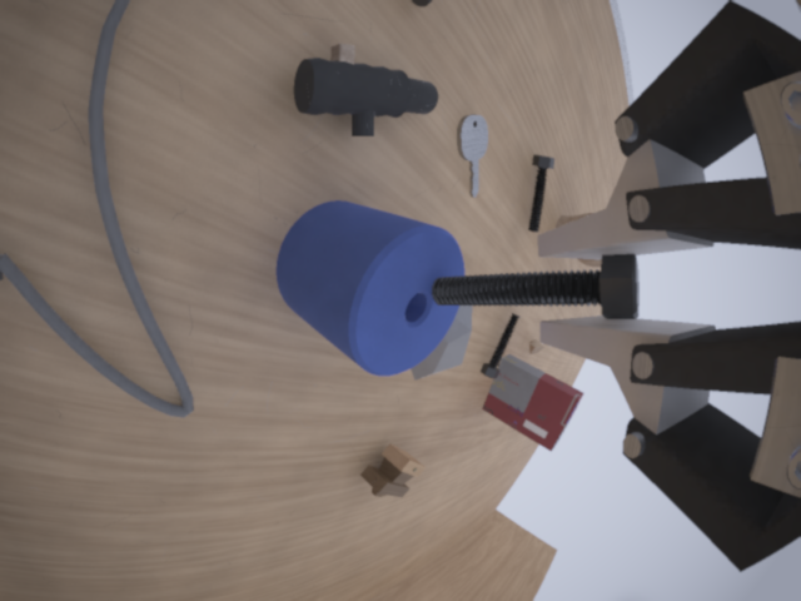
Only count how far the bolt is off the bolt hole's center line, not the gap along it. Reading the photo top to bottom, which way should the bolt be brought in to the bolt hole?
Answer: Toward the bottom
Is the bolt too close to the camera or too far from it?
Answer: Too far
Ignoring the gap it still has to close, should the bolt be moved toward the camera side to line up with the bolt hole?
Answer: Yes
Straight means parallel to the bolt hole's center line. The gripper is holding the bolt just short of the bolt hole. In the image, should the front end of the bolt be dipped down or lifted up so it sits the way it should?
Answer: up
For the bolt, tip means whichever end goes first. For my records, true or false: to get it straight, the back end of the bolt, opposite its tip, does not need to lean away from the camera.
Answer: False
